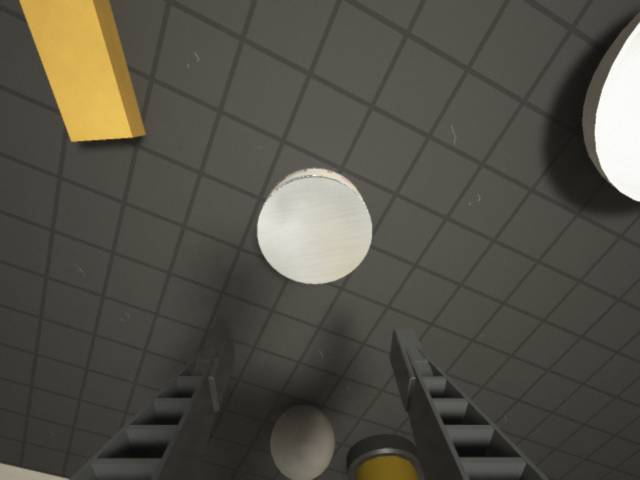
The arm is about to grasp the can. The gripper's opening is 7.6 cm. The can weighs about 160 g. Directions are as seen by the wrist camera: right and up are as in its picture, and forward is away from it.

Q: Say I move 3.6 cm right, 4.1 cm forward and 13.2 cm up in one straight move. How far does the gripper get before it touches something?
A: All the way

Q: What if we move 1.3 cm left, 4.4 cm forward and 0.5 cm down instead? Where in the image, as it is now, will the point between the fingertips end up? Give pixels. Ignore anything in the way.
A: (294, 328)

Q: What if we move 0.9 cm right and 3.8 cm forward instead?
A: (329, 323)

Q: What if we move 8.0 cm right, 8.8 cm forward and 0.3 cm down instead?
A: (419, 310)

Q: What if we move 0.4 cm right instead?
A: (322, 343)
